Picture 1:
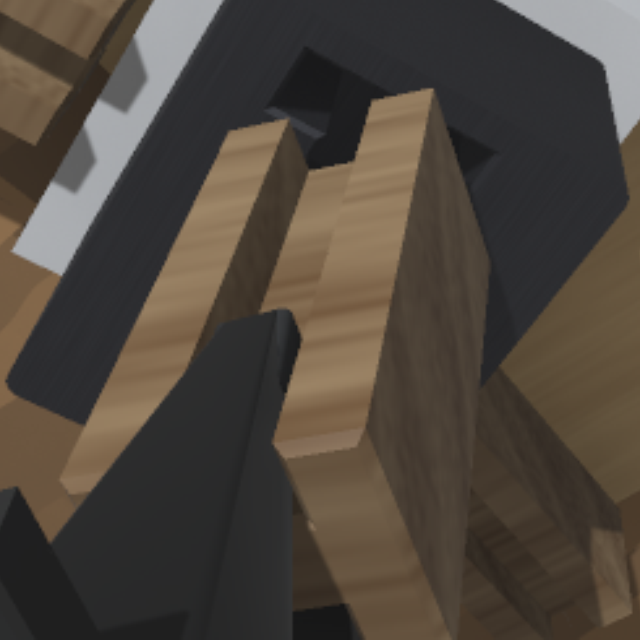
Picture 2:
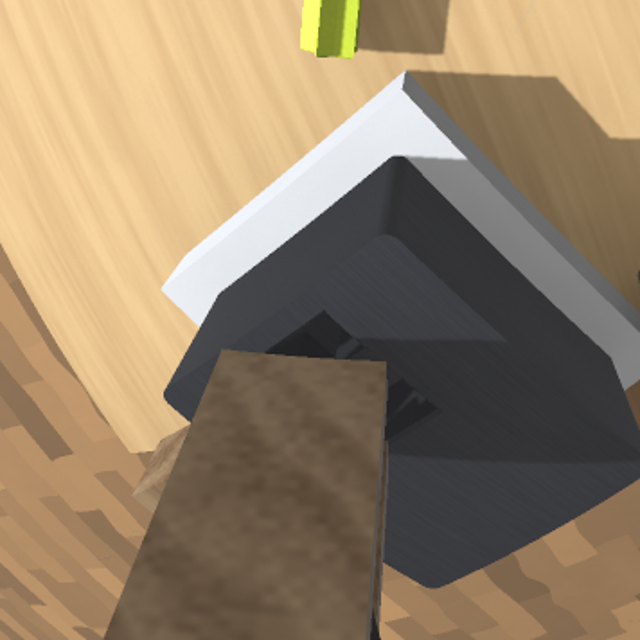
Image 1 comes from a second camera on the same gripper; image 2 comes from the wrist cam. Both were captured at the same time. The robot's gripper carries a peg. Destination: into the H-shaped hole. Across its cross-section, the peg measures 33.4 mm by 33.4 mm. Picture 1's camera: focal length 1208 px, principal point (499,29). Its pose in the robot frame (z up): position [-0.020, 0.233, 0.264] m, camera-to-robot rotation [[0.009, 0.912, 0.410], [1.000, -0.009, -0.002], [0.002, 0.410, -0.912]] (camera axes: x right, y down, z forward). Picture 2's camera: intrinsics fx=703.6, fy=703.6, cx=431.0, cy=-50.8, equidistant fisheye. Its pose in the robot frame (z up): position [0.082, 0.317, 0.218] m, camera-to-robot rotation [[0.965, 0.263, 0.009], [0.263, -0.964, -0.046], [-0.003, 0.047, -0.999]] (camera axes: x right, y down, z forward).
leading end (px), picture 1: (363,193)
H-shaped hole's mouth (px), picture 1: (349,184)
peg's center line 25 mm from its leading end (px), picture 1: (338,290)
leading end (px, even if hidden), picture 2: (309,411)
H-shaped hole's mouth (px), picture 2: (325,403)
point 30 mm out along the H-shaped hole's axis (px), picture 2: (305,494)
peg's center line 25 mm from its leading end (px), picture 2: (291,495)
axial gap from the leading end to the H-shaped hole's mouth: 8.1 mm
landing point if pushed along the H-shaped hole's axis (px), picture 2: (314,388)
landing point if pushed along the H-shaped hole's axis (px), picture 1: (368,167)

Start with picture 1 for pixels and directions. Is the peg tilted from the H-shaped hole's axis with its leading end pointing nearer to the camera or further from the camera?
nearer

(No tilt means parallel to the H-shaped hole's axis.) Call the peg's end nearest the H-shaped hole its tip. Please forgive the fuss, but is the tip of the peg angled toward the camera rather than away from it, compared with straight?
Yes

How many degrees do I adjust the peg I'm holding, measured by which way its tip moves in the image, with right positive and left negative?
-2.4°

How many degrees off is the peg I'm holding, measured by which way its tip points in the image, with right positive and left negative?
2.4°

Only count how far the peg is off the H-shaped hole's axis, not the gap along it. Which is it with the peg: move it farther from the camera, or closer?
Move it farther from the camera, 3.9 mm.

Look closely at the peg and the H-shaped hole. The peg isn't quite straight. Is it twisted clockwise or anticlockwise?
clockwise

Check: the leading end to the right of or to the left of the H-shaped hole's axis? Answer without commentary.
right

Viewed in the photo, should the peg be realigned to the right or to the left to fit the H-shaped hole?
Left
